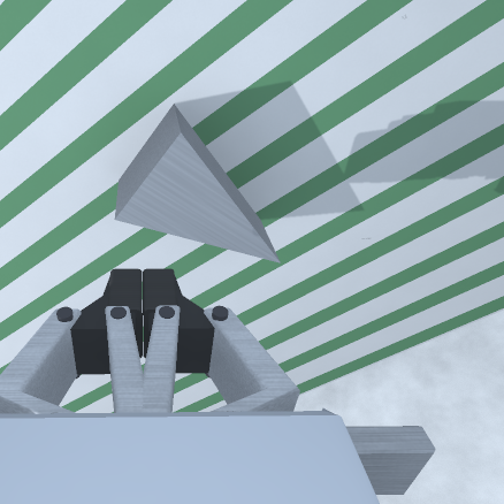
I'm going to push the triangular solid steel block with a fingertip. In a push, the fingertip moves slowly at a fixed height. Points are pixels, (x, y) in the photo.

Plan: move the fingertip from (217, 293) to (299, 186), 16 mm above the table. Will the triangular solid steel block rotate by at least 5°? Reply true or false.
true

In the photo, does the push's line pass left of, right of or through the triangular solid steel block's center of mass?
Right of it

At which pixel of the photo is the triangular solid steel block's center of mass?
(190, 188)

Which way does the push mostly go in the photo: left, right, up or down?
up
